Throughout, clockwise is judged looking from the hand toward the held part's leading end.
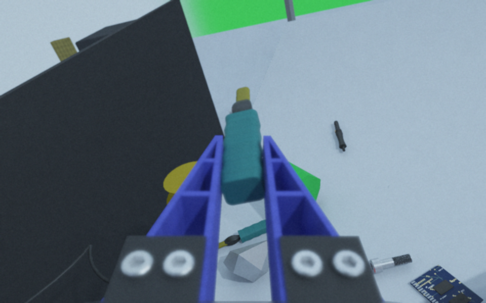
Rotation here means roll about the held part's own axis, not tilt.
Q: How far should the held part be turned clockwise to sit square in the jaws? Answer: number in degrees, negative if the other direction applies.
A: 14
